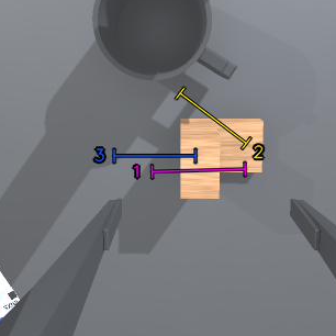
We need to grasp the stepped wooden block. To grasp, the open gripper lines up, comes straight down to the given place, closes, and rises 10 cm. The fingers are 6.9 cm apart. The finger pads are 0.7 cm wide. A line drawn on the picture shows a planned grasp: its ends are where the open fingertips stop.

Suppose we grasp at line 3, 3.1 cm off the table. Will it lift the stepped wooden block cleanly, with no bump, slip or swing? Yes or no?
No
